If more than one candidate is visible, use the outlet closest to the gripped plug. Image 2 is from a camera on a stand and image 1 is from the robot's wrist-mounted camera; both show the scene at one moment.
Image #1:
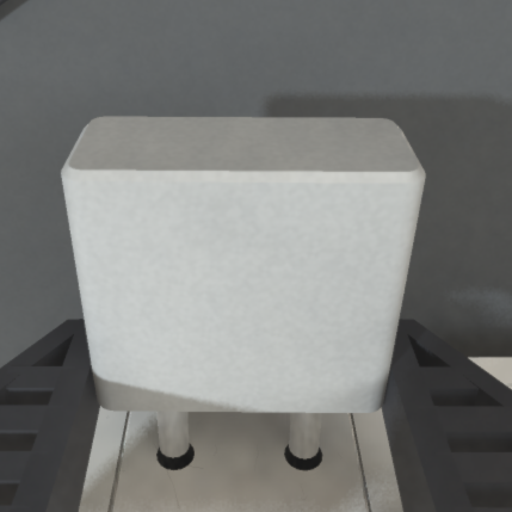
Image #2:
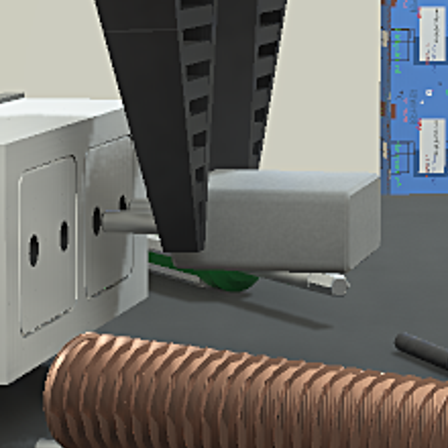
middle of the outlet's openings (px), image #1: x=239, y=454
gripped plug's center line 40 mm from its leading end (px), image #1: x=241, y=213
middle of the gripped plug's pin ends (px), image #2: x=116, y=215
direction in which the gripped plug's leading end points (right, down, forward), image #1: [0.00, 0.84, 0.53]
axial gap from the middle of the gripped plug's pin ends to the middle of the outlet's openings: 1 mm
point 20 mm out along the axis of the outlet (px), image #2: x=210, y=217
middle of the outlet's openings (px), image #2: x=109, y=215
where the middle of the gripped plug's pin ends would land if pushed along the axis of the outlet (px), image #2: x=109, y=215
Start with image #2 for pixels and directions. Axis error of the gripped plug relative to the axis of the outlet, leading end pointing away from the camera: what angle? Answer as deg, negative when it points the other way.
0.6
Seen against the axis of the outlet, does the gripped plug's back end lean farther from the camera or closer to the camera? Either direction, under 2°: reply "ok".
ok
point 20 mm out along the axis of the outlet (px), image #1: x=239, y=354
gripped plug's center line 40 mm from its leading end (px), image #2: x=319, y=220
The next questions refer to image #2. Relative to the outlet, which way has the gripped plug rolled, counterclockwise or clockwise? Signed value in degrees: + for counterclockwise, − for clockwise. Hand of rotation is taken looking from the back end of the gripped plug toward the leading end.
0.0
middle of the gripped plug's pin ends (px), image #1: x=238, y=448
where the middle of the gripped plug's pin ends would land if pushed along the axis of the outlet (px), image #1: x=238, y=454
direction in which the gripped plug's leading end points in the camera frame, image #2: [-0.98, -0.01, 0.21]
